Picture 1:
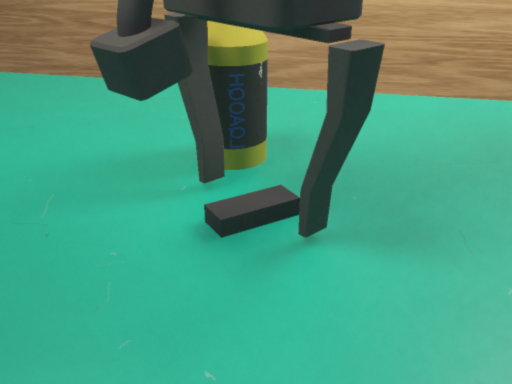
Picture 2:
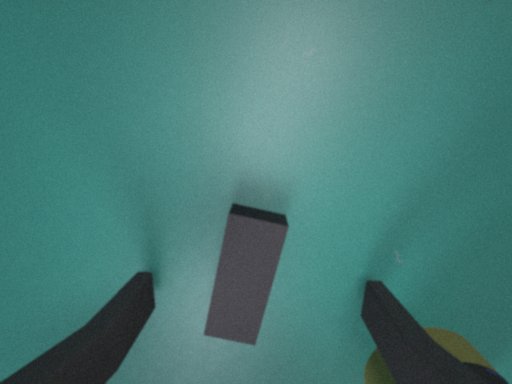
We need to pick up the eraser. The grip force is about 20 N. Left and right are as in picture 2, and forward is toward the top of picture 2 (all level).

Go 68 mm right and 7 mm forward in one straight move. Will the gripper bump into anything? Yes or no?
Yes
